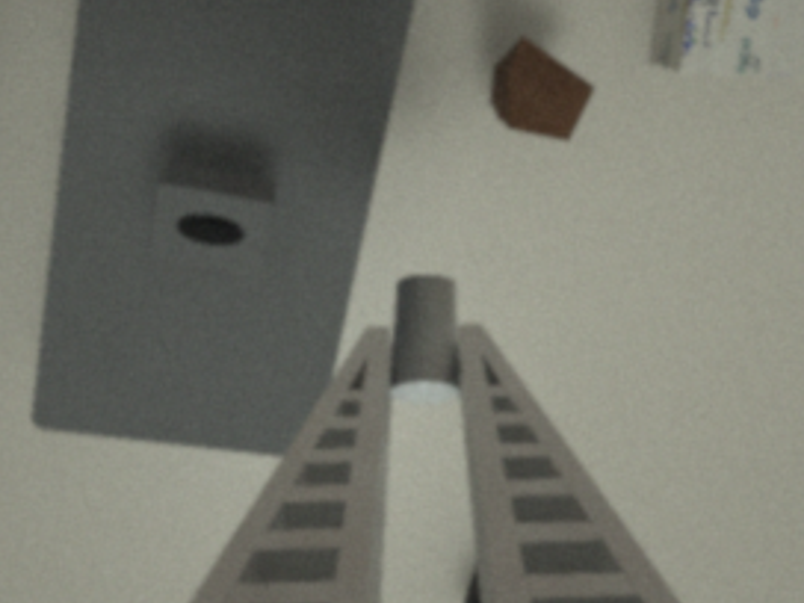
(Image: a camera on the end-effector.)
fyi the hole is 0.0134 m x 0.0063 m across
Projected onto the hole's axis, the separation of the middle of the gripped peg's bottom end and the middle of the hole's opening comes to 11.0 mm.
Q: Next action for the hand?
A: Swing the gripped peg's back end 10° right and 11° to the near side, pivoting on its tip. Roll it 14° clockwise, as seen from its back end. Move the gripped peg 40.9 mm left and 12.2 mm to the near side. Then slide it straight in.
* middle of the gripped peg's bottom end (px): (426, 284)
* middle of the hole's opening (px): (210, 229)
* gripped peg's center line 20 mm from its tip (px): (425, 345)
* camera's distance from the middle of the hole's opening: 17.5 cm
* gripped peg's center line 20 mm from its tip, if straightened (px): (443, 324)
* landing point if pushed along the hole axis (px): (418, 265)
